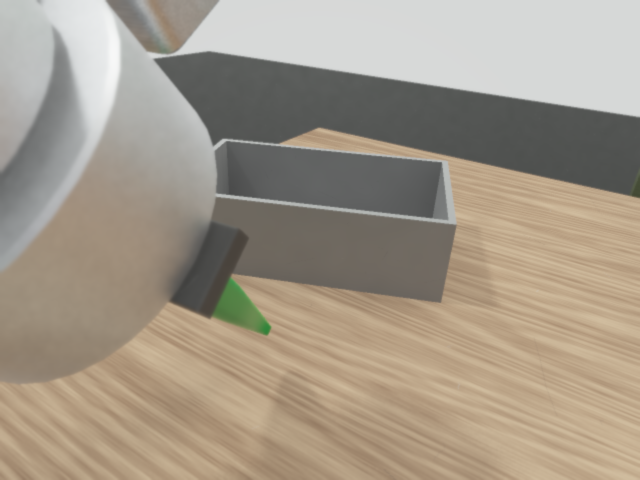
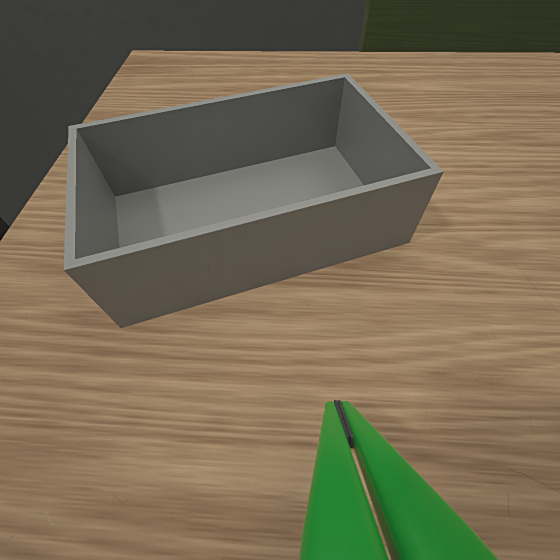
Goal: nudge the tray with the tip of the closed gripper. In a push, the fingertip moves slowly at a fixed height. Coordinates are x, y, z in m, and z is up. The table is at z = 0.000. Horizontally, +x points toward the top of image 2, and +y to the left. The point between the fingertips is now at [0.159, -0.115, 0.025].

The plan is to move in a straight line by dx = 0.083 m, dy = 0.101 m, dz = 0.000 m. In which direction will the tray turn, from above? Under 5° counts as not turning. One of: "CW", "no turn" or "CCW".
CW

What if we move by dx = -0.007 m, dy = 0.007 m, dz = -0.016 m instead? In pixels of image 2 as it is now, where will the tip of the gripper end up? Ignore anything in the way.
[315, 433]

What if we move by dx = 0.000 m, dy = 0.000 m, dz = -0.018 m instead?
[331, 415]

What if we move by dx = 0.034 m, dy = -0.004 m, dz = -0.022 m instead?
[332, 341]

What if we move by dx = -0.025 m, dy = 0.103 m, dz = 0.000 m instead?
[27, 487]

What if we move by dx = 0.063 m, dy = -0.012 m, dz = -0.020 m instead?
[343, 287]
